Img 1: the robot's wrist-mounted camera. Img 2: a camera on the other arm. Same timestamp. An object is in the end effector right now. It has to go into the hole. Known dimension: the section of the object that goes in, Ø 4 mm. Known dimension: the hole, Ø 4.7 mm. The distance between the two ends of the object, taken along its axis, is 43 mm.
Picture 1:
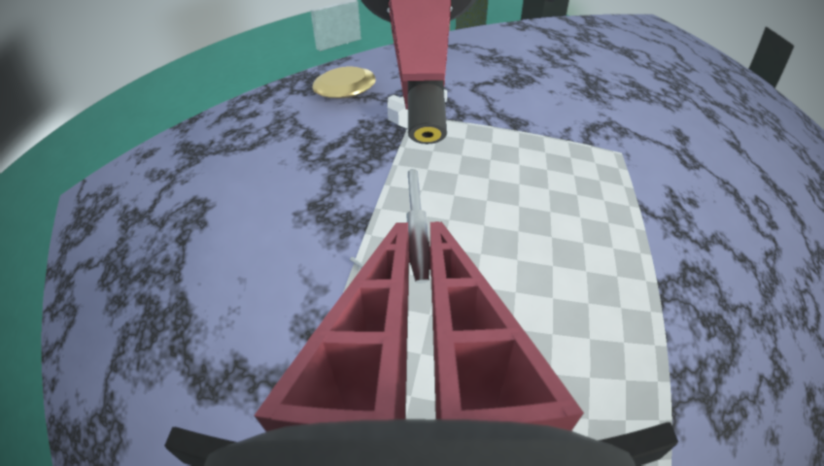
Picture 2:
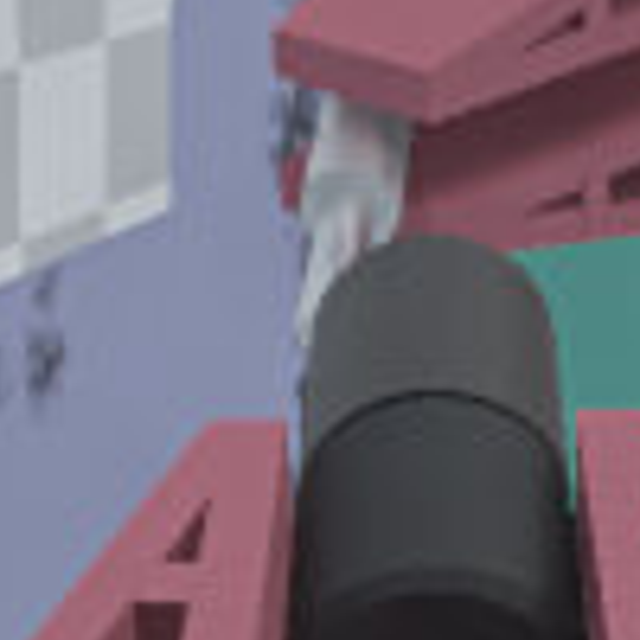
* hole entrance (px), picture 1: [427, 134]
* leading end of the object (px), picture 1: [412, 170]
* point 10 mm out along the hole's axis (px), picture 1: [428, 157]
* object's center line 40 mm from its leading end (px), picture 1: [421, 274]
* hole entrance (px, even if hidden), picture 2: [432, 341]
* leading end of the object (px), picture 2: [323, 342]
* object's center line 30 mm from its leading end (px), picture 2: [364, 136]
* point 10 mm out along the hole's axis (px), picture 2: [431, 267]
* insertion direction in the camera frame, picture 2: [0.02, 0.51, -0.86]
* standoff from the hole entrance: 1.1 cm
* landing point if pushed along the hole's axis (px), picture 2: [316, 430]
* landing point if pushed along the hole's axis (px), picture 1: [412, 145]
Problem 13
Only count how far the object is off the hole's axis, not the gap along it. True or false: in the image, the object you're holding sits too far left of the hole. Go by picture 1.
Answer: True
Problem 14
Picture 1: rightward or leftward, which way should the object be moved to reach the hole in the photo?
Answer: rightward
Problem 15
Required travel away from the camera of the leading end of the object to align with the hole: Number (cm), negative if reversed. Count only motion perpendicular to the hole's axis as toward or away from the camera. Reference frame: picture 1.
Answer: -0.7
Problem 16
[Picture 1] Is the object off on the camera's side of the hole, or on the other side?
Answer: the other side
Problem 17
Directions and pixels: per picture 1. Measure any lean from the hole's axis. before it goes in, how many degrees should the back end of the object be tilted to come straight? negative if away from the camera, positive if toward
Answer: -4°
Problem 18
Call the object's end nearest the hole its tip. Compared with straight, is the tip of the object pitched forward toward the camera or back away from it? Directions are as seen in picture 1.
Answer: The tip is pitched back away from the camera.
